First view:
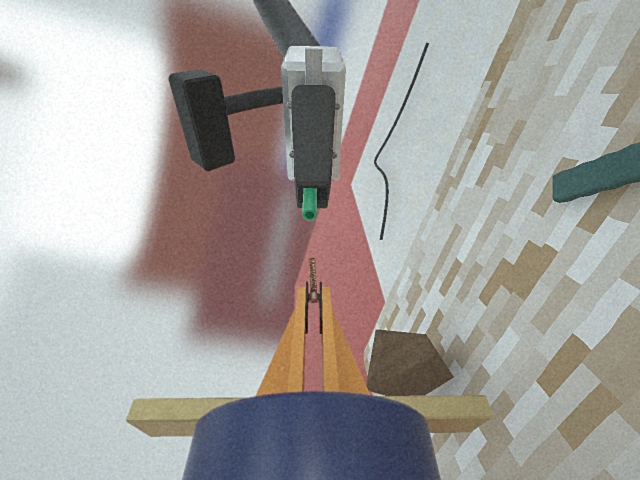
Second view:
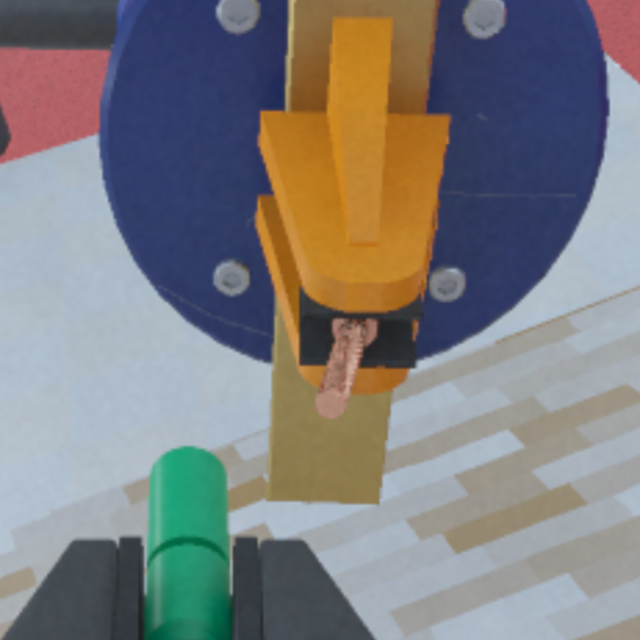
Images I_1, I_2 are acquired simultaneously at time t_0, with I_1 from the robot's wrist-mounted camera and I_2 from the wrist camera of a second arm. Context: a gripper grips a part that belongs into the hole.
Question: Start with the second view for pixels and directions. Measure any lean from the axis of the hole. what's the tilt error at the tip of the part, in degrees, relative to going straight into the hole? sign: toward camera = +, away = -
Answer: +4°
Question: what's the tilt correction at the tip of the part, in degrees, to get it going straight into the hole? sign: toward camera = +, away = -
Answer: -4°
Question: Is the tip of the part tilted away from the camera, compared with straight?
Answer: No
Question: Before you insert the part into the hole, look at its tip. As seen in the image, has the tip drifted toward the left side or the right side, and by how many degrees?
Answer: The left side, 13 degrees
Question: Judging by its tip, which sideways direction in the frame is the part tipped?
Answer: Left
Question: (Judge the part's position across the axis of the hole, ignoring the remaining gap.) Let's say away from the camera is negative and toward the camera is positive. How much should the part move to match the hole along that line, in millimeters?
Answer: +2.5 mm
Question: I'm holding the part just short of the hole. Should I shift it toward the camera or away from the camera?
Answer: I should shift it toward the camera.
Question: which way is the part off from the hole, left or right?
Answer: right
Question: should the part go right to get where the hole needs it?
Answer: no
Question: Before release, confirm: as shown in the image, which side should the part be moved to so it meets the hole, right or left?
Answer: Left
